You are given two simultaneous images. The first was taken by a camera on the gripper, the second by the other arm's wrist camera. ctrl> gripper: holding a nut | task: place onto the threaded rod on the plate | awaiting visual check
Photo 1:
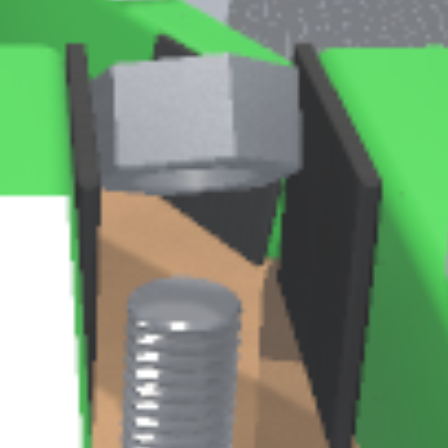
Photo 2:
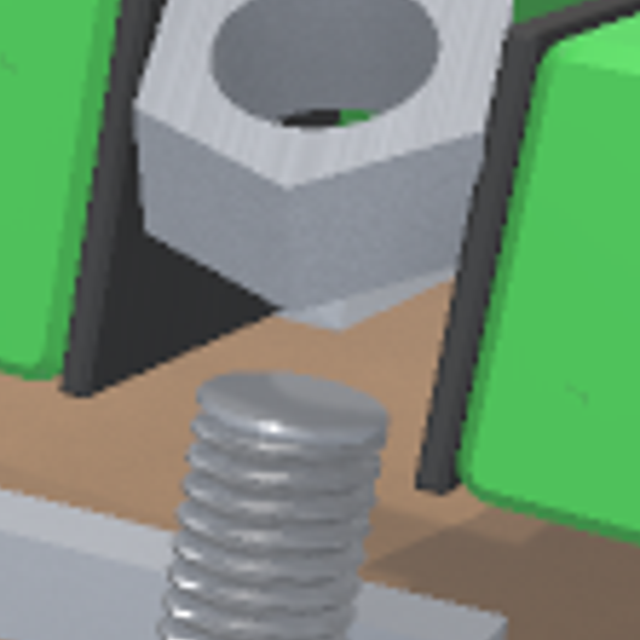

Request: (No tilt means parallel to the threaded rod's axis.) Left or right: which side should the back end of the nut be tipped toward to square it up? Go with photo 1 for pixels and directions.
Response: Right

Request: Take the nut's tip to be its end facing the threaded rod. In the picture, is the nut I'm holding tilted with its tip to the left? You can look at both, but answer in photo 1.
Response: No

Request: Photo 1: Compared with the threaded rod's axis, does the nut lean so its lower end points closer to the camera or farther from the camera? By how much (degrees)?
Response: 31 degrees closer

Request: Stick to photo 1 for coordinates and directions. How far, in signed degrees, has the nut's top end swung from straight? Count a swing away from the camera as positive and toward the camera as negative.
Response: +31°
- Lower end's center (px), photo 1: [193, 179]
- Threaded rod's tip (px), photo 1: [184, 299]
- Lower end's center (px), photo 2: [327, 182]
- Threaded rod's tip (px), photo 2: [294, 399]
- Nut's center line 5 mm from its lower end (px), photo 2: [325, 106]
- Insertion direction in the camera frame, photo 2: [-0.07, 0.91, 0.40]
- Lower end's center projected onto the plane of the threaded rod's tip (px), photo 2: [290, 398]
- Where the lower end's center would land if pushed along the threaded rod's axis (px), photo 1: [187, 300]
